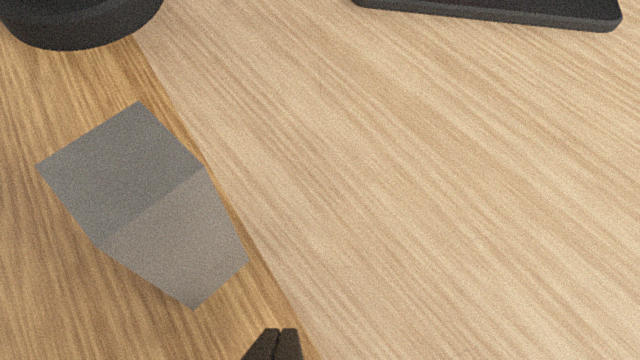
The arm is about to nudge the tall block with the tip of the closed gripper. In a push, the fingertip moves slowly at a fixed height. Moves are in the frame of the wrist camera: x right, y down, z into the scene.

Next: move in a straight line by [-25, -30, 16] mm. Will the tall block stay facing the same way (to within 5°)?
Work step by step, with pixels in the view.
The push goes from [280, 344] to [216, 244].
In the view, it goes mostly up.
The center of mass is at [171, 226]. Projected to the push's height, it's at [192, 250].
The push's line passes right of the center of mass.
Pushing up, right of the center of mass, turns it counterclockwise.
Answer: No.
